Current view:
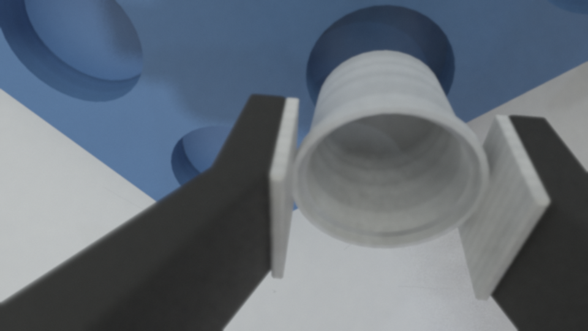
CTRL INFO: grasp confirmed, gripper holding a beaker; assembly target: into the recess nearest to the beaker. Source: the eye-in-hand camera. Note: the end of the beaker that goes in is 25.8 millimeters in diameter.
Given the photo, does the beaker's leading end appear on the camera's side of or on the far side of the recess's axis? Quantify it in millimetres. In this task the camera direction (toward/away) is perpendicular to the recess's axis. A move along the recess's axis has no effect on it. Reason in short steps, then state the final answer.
Leading end at (378, 107), recess at (378, 78)
Gap along the axis ≈ 7.5 mm
Pushed straight in, it lands at (376, 89)
Its miss has a component of 10.7 px away from the camera
Scale that way ≈ 3.92 px/mm
Offset = 10.7 / 3.92 = 2.7 mm
So: 2.7 mm to the far side

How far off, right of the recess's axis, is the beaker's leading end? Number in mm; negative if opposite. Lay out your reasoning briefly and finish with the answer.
Leading end at (378, 107), recess at (378, 78)
Gap along the axis ≈ 7.5 mm
Pushed straight in, it lands at (376, 89)
Its miss has a component of 2.6 px left
Scale that way ≈ 4.57 px/mm
Offset = 2.6 / 4.57 = 0.6 mm
So: -0.6

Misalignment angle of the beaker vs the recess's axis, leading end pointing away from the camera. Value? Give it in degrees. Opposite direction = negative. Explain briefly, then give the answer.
If it were straight, the beaker would be seen about 33° from end-on
It's seen about 33° from end-on
Its back end leans 33 - 33 = 0°
So: 0
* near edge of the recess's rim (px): (371, 6)
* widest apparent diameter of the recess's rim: 150 px
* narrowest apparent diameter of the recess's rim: 130 px
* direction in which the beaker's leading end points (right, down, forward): [0.10, -0.65, 0.76]
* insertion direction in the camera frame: [0.10, -0.65, 0.75]
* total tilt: 0°
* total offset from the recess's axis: 2.8 mm
